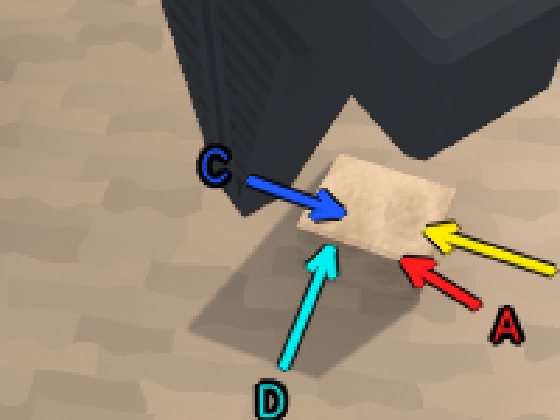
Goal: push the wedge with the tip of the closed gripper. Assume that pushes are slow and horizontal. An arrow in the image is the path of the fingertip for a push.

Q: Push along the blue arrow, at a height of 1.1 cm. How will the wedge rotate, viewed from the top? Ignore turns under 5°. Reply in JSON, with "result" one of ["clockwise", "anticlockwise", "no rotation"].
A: {"result": "no rotation"}
